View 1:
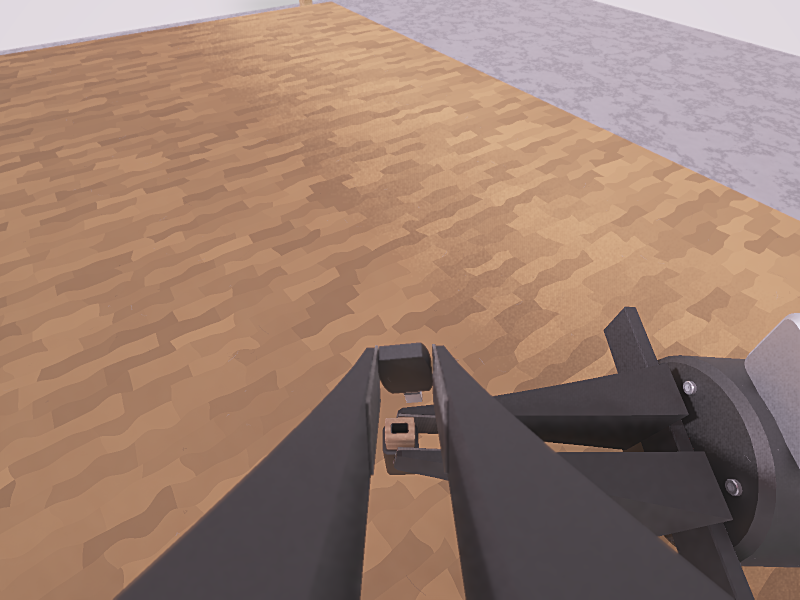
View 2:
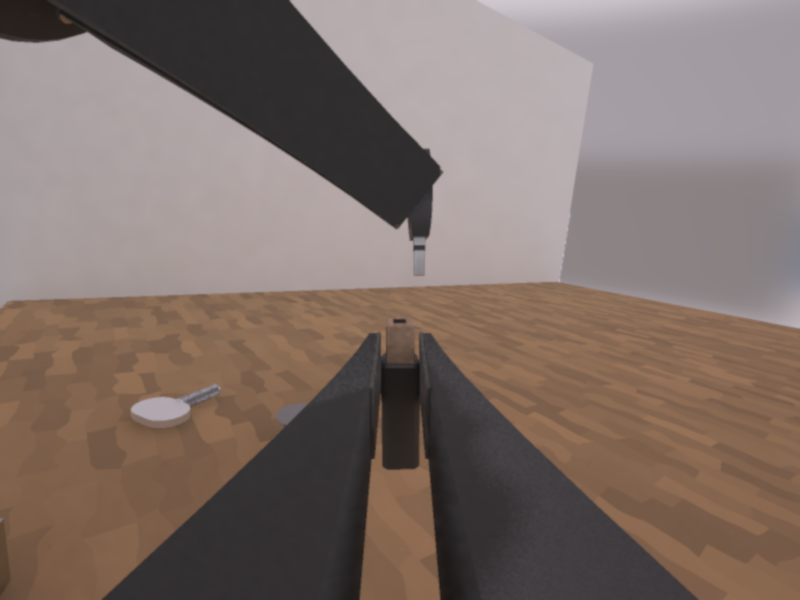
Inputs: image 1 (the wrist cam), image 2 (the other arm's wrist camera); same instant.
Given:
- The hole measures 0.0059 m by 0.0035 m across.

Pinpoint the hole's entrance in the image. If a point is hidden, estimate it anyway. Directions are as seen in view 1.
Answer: (399, 428)

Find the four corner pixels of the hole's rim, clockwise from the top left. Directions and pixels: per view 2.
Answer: (393, 318), (405, 318), (406, 323), (393, 323)

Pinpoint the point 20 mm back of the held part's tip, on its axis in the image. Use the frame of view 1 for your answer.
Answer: (406, 370)

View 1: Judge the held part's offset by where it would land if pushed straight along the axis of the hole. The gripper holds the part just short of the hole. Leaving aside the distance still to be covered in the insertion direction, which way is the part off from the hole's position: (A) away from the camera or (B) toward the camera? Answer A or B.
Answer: A

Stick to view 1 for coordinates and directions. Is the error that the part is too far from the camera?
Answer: Yes

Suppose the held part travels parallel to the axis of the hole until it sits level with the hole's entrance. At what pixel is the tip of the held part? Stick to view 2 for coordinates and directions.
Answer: (418, 325)

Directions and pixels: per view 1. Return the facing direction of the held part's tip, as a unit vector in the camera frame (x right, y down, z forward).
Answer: [0.15, 0.59, 0.79]

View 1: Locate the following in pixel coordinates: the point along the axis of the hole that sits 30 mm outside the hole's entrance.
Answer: (396, 391)

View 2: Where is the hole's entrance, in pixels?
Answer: (399, 321)

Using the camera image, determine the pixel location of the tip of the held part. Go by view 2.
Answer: (419, 275)

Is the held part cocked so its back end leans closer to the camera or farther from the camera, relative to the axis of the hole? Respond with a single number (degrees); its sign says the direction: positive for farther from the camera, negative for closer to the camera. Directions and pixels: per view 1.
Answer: 0.5

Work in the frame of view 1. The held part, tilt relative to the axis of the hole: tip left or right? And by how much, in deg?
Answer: 7.1° right

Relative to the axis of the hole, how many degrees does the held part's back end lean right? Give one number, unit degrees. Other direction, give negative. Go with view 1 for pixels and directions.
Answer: -7.1

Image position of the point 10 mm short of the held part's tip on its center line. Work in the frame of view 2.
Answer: (419, 237)

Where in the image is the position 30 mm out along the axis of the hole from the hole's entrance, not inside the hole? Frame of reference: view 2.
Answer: (399, 211)

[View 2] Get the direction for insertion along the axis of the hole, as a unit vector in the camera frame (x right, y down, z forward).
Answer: [0.00, 0.99, 0.16]

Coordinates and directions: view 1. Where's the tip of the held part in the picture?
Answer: (414, 398)

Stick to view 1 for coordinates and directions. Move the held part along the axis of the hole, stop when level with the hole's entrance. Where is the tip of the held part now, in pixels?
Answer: (414, 413)

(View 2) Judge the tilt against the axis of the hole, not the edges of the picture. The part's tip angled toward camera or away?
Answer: toward

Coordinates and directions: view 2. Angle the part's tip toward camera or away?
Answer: away
